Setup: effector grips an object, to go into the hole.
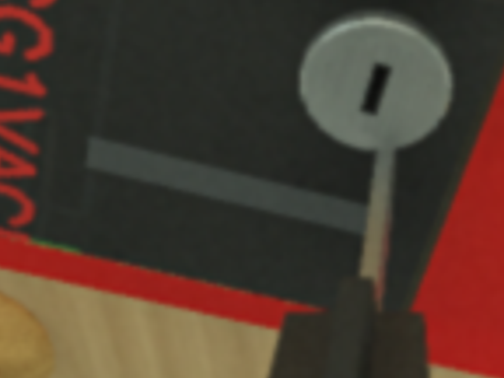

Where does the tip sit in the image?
(388,154)

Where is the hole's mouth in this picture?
(375,89)

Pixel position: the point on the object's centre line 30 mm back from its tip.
(364,349)

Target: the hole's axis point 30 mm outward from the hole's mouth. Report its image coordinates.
(361,247)

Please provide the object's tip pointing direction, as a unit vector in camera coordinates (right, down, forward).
[0.05, -0.75, 0.65]

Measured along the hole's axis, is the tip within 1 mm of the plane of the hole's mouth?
yes

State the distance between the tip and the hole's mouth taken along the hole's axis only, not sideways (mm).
0.4 mm

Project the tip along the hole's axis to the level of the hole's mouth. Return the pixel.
(388,152)

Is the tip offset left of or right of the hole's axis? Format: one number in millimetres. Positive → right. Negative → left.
2.2

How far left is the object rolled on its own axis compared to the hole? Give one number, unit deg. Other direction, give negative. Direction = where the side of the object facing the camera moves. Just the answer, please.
17.5

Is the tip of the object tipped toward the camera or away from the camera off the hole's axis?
toward

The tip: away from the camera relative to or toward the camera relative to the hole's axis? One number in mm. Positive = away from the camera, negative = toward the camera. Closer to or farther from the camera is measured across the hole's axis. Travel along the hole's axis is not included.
8.8

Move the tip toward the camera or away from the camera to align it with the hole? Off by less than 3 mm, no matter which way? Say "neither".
toward

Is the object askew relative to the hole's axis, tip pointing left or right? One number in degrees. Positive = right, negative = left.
2.1

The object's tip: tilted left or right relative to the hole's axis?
right
